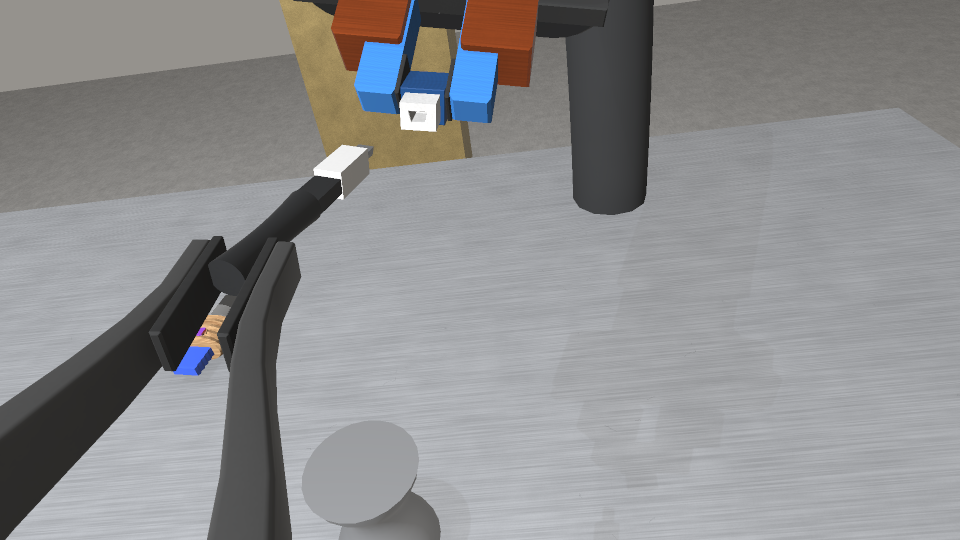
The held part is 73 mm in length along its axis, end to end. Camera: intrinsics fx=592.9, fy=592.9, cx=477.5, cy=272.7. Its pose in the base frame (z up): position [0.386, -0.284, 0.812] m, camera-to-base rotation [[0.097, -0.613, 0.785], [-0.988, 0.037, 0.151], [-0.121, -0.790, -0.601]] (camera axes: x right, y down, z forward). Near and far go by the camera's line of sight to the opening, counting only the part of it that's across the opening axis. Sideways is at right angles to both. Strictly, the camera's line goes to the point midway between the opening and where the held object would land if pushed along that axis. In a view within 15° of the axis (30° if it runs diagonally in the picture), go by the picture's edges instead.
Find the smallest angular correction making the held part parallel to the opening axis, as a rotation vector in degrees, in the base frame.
[0, -3, 9]

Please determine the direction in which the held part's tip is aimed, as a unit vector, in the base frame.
[0.98, -0.16, -0.09]

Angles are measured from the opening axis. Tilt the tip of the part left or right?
Left

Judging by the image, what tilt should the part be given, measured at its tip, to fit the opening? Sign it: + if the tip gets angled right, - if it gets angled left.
-9°

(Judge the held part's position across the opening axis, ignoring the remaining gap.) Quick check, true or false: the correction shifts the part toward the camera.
True

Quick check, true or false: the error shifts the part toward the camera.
False

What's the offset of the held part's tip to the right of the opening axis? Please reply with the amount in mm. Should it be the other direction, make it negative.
-9.1

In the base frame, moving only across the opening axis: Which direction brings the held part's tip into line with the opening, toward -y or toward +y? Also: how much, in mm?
15.5 mm -y
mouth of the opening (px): (418,117)
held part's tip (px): (366,149)
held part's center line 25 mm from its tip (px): (329,183)
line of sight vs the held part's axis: 34 degrees
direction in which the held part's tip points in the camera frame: [0.26, -0.54, 0.80]
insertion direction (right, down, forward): [0.10, -0.59, 0.80]
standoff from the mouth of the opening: 9.7 mm
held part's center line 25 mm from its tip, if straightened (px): (344,187)
